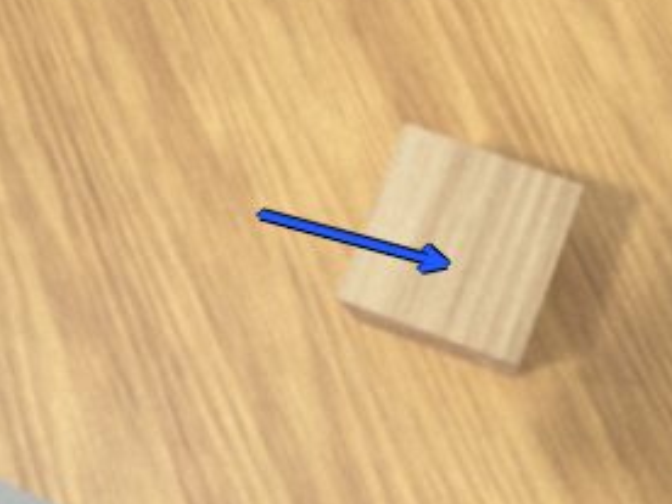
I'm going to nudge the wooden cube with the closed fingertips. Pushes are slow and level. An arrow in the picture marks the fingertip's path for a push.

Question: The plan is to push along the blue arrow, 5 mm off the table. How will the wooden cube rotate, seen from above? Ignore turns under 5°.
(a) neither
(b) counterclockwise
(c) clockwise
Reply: a
